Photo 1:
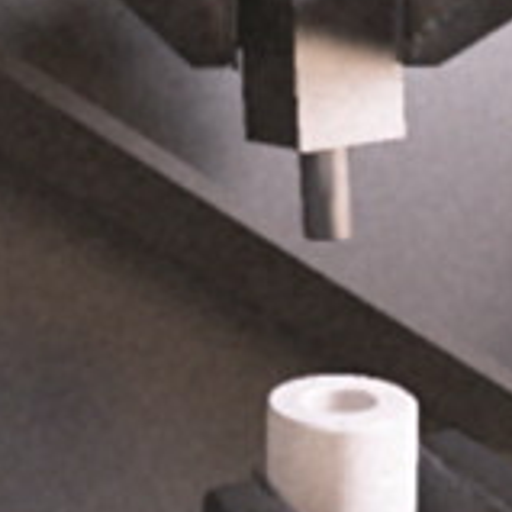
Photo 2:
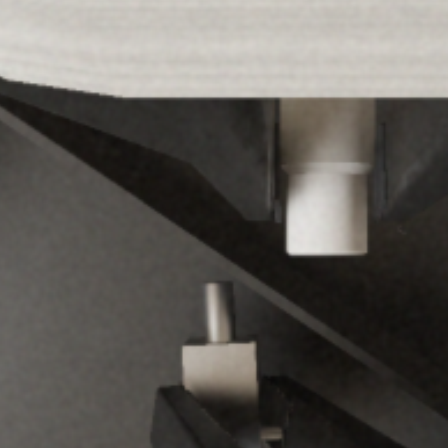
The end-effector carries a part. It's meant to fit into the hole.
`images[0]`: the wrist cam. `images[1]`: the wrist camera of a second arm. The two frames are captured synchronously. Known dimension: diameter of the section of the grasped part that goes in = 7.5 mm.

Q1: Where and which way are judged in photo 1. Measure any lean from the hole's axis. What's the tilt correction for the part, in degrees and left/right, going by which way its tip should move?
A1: 3.4° left

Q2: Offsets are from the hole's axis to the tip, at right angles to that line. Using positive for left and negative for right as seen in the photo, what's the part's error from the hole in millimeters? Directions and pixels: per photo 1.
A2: +1.8 mm

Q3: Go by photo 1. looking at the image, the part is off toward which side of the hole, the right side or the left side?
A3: the left side

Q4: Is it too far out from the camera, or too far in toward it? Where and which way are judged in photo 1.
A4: Too far out from the camera, 46.4 mm.

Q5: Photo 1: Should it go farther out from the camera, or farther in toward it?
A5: Farther in toward the camera, 46.4 mm.
